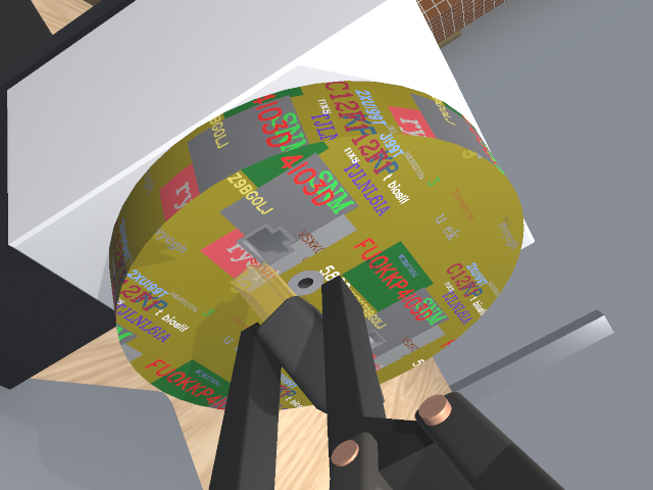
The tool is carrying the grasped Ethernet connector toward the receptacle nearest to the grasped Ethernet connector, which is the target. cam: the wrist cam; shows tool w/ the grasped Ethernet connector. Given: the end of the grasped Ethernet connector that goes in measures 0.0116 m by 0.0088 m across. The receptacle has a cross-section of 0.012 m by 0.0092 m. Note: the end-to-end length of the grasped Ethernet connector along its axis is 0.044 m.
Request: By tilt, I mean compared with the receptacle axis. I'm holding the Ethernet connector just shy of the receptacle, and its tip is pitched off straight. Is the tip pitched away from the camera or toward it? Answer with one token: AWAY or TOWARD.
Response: TOWARD
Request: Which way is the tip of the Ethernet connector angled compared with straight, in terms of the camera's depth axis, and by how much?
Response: Toward the camera, 4°
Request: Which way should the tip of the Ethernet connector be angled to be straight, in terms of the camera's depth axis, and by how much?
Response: Away from the camera, 4°
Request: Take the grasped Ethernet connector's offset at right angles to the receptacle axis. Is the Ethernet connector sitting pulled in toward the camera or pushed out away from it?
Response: Pushed out away from the camera, 2.0 mm.
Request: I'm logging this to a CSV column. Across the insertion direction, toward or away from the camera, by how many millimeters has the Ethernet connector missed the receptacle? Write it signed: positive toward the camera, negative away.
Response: -2.0
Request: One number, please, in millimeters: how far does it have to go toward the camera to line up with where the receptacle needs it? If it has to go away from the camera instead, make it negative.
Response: +2.0 mm
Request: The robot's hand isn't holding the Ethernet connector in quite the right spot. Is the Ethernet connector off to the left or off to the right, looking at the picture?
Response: It's off to the left.
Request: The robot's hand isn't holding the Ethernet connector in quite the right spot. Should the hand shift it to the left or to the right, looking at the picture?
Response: It should shift it to the right.
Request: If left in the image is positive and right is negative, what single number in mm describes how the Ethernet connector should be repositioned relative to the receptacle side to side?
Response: -5.8 mm
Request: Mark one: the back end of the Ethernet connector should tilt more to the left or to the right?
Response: left
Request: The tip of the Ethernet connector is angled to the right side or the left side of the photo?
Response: It is angled to the left side.
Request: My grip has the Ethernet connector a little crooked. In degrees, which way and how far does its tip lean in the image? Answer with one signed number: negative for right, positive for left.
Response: 21°
